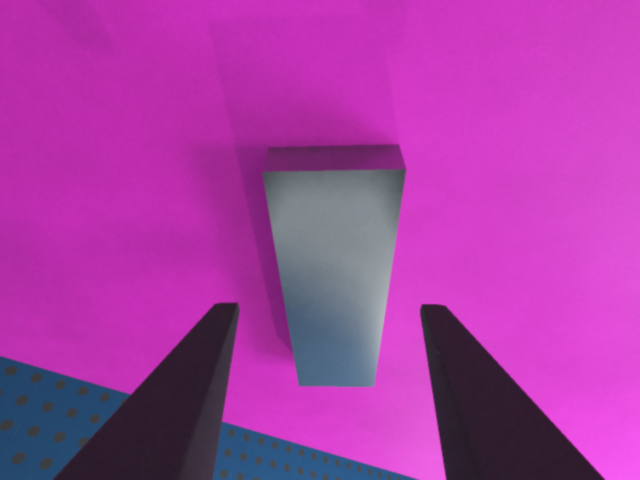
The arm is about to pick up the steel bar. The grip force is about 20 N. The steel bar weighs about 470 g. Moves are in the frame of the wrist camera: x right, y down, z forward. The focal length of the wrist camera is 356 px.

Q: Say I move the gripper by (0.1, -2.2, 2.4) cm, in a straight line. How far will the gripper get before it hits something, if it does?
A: About 2.8 cm
